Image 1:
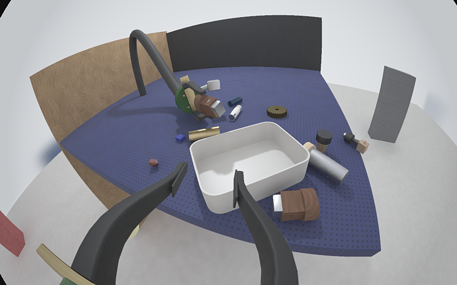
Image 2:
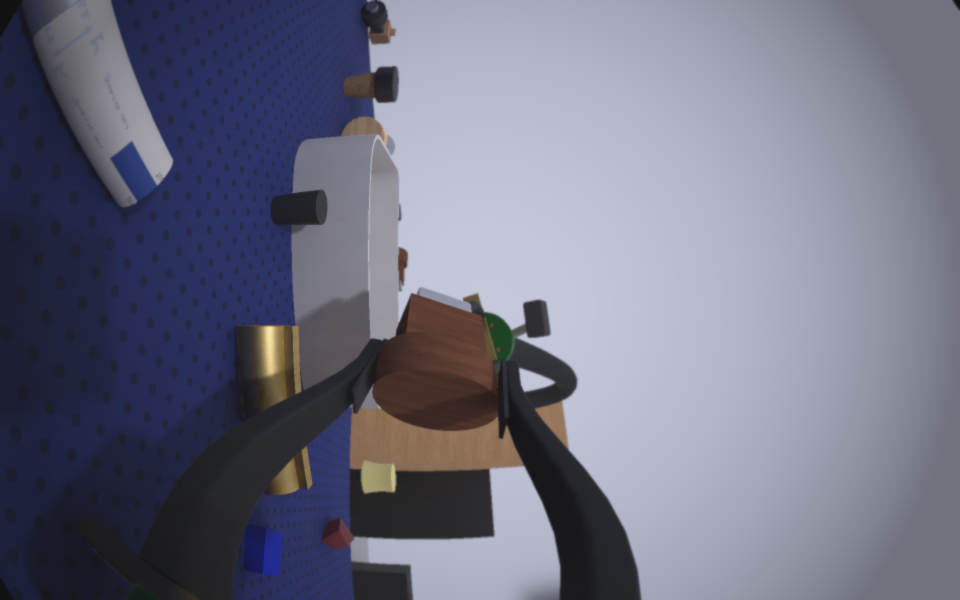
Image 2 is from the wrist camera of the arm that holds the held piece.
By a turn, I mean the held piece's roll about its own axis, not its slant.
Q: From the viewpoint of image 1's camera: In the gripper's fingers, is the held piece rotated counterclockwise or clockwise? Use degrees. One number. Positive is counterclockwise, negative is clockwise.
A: 18
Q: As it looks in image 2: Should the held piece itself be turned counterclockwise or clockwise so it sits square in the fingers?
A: counterclockwise
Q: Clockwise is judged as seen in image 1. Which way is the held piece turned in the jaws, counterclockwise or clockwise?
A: counterclockwise
